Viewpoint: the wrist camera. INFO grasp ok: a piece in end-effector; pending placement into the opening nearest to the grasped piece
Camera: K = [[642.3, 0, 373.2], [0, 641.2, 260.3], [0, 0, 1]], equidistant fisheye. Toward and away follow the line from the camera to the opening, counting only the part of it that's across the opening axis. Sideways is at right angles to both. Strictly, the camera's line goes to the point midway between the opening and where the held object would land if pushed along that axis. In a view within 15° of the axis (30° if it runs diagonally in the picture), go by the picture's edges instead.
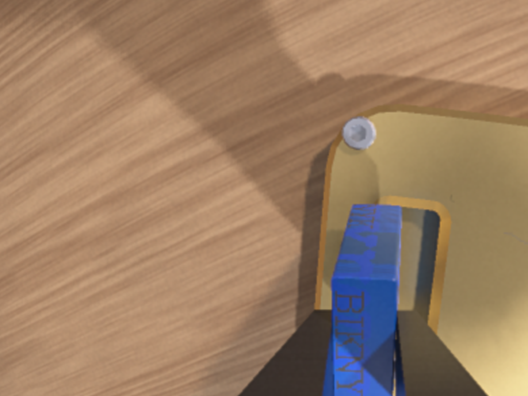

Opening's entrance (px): (403, 277)
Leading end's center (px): (375, 266)
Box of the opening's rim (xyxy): [367, 205, 440, 346]
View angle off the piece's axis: 25.2°
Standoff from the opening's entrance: 4.8 mm
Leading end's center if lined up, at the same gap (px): (400, 284)
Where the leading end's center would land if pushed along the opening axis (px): (379, 260)
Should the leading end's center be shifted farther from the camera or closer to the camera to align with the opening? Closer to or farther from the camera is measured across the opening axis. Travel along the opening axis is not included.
Farther
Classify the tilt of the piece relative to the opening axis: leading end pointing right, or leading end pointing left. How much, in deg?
Left, 10.0°
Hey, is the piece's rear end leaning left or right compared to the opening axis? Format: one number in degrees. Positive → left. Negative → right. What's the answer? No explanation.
-10.0
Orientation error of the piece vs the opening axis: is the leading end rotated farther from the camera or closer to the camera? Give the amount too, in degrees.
Closer, 8.2°
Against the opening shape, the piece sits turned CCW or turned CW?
CCW
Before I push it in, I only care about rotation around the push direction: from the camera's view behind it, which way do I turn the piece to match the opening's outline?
Clockwise
